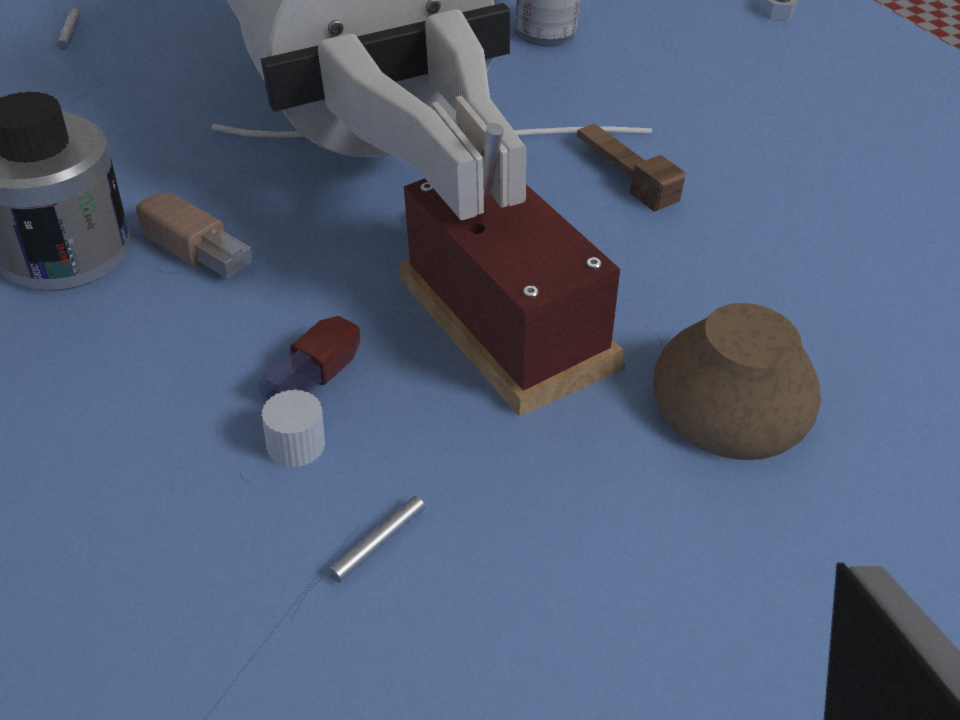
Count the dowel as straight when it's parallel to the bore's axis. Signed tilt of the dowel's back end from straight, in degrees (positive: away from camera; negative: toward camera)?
-8°
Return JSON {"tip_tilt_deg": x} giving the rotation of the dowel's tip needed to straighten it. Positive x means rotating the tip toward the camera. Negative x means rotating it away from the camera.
{"tip_tilt_deg": 8}
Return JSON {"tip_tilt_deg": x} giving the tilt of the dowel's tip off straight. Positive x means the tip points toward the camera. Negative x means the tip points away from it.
{"tip_tilt_deg": -8}
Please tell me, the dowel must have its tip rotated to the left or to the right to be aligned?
To the right.
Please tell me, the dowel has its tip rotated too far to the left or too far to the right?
Too far to the left.
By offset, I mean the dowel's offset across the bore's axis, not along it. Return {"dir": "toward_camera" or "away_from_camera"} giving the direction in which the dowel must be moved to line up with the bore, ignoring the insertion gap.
{"dir": "toward_camera"}
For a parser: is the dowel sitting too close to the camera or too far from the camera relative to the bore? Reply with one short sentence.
It is too far from the camera.
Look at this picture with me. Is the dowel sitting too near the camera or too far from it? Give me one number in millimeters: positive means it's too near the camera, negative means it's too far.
-0.7 mm
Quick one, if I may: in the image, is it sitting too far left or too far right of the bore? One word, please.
right
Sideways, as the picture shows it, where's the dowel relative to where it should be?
Too far right
